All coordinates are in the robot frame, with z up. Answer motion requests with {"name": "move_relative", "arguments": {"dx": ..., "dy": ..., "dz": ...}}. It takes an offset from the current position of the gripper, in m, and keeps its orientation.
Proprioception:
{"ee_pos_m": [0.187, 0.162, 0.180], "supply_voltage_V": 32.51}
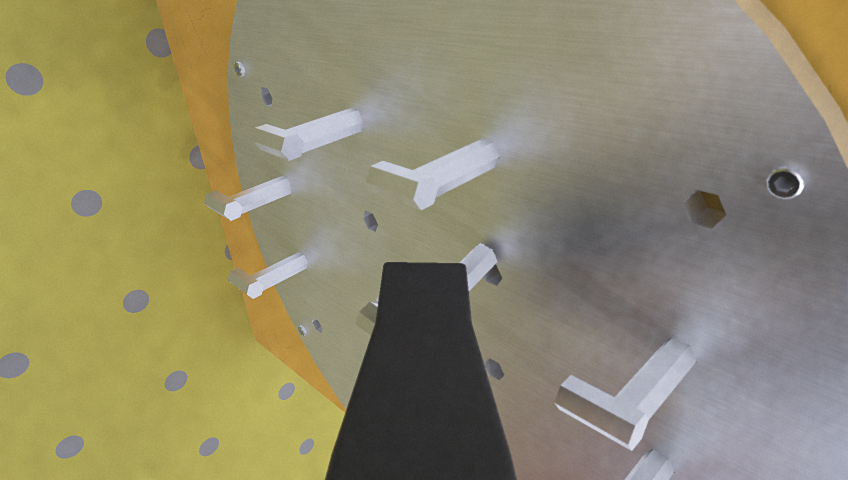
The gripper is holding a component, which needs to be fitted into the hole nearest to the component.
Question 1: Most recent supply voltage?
32.51 V
